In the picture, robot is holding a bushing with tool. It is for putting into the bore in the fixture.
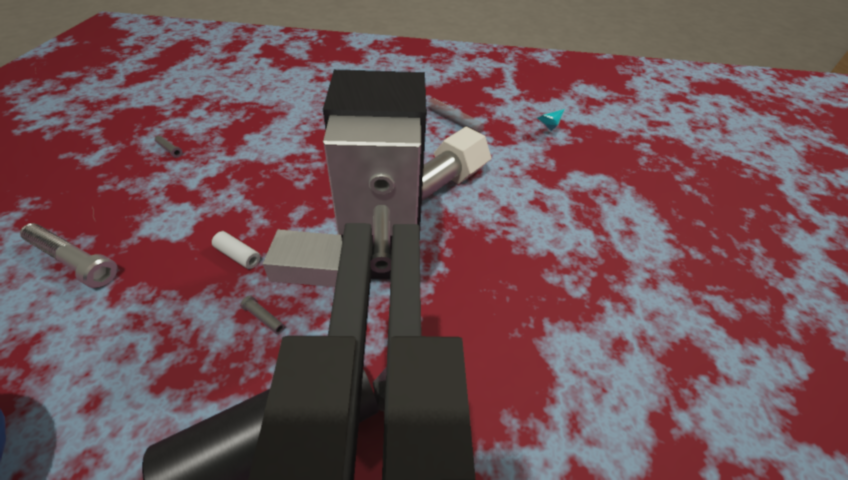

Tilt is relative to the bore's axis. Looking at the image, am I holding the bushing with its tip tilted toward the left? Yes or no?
Yes
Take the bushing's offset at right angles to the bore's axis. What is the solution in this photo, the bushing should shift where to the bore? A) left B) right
A
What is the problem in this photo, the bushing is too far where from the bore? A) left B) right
B
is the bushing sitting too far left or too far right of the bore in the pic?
too far right
